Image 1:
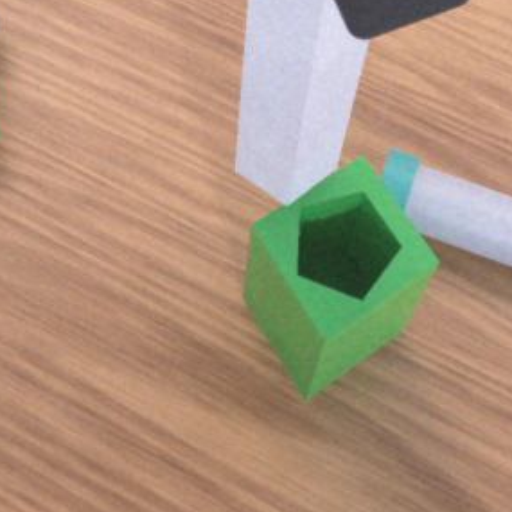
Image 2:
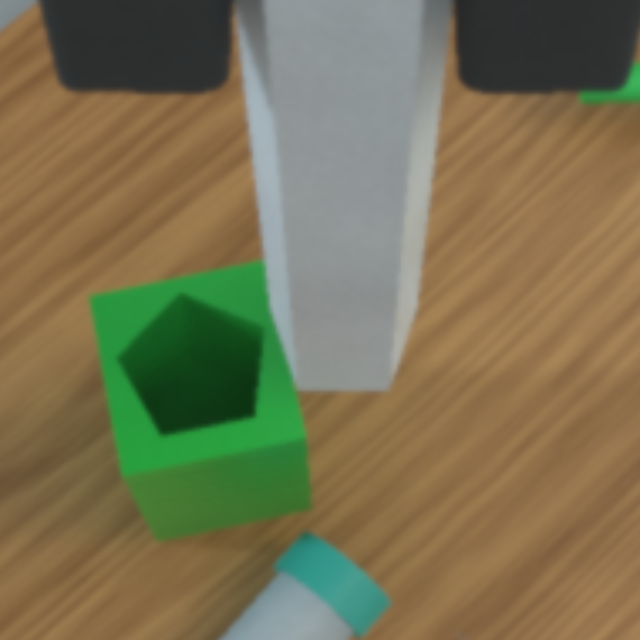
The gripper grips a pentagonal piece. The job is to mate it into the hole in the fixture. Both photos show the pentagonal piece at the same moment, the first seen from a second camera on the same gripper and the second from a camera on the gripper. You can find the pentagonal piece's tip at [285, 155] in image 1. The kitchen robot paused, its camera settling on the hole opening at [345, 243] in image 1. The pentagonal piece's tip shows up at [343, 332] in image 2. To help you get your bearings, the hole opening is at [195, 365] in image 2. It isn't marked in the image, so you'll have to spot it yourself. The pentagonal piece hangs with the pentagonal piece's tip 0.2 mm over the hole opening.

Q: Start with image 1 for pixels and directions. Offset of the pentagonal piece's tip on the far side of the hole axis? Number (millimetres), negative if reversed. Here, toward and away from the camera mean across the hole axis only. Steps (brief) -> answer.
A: Image 1: tip at [285, 155], hole at [345, 243]
Image 2: tip at [343, 332], hole at [195, 365]
Let g be the gap along the axis, d the offset away from image 1's camera, and s the offset to the right in image 1
s ≈ -12.9 mm
In image 1 it looks 10.1 mm out along the axis: 0.34 g + 0.94 d + 0.09 s = 10.1
In image 2 it looks -0.8 mm out along the axis: 0.3 g - 0.73 d - 0.62 s = -0.8
Solving: g = -0.1 mm, d = 12.0 mm
Answer: 12.0
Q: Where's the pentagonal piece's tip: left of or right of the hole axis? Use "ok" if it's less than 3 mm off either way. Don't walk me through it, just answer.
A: Left
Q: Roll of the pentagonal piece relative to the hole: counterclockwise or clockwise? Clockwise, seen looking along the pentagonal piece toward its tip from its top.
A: Clockwise
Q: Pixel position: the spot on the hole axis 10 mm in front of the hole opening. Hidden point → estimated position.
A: [351, 221]
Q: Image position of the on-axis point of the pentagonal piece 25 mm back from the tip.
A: [295, 89]
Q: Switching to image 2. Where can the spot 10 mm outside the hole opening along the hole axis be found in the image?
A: [188, 339]
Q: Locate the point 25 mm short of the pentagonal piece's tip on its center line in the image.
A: [343, 258]
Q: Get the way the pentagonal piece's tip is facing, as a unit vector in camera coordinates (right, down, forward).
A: [0.00, 0.49, 0.87]
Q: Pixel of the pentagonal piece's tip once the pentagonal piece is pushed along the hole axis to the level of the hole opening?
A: [343, 333]
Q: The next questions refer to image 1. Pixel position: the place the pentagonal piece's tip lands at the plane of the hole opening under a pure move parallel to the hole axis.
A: [284, 156]
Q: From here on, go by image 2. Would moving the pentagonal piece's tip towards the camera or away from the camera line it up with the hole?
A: Towards
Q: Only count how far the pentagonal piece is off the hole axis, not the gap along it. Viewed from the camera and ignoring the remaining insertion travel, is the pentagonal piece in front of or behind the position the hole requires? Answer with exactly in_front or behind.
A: behind
